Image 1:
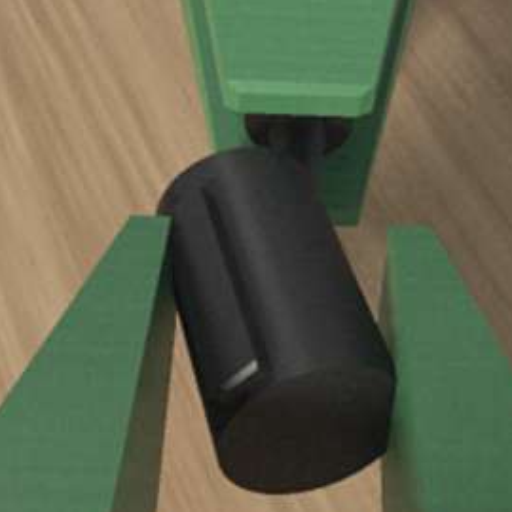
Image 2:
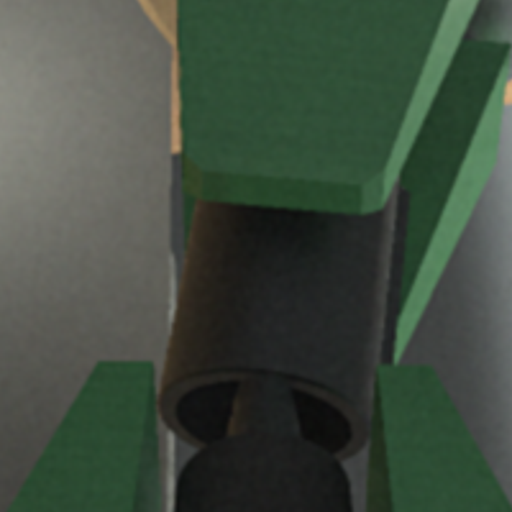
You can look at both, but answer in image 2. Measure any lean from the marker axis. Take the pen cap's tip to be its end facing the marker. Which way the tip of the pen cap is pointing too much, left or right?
It points too much to the left.
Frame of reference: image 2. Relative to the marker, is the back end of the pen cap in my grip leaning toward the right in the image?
Yes
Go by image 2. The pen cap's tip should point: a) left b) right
b
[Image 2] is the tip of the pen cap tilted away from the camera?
yes
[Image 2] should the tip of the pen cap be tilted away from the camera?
no
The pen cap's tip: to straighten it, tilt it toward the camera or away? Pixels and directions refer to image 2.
Toward, by 17°.
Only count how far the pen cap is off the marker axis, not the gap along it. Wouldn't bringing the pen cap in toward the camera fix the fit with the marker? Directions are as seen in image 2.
Yes
